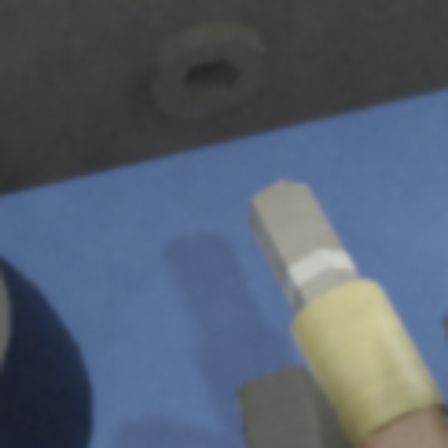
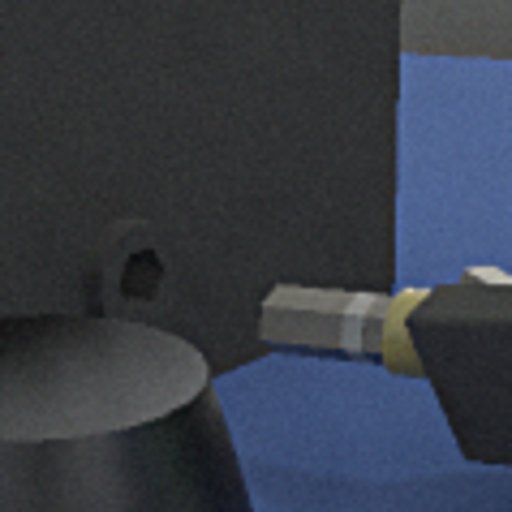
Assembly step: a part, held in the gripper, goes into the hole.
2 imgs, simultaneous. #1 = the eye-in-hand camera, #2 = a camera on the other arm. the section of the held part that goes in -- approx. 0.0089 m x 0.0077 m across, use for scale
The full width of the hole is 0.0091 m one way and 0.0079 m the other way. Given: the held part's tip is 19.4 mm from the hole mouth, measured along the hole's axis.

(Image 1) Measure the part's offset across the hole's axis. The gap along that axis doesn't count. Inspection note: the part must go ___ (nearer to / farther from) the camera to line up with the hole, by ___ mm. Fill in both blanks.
Nearer to, 3.0 mm

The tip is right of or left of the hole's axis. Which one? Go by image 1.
right

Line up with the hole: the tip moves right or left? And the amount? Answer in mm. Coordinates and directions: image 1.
left, 4.0 mm

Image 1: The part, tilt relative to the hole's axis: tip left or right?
left

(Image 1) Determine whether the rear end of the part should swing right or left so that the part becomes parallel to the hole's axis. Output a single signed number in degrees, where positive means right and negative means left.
-10

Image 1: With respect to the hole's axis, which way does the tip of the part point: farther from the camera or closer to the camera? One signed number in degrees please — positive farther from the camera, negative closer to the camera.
3

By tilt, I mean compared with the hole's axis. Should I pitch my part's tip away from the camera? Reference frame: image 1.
No.

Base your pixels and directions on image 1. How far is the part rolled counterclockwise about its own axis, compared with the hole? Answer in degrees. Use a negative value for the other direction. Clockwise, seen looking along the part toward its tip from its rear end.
19

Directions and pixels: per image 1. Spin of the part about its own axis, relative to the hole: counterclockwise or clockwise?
counterclockwise
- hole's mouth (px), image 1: x=209, y=80
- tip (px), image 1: x=275, y=201
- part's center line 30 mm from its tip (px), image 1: x=377, y=387
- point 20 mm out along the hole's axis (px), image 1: x=242, y=203
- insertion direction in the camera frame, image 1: [-0.14, -0.90, 0.41]
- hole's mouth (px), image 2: x=141, y=279
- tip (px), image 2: x=275, y=319
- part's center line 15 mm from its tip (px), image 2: x=379, y=330
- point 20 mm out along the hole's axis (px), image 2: x=257, y=311
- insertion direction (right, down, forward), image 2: [-0.77, -0.25, 0.59]
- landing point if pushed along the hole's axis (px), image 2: x=164, y=287
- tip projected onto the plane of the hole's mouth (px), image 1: x=241, y=83

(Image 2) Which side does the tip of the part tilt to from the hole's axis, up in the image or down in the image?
down
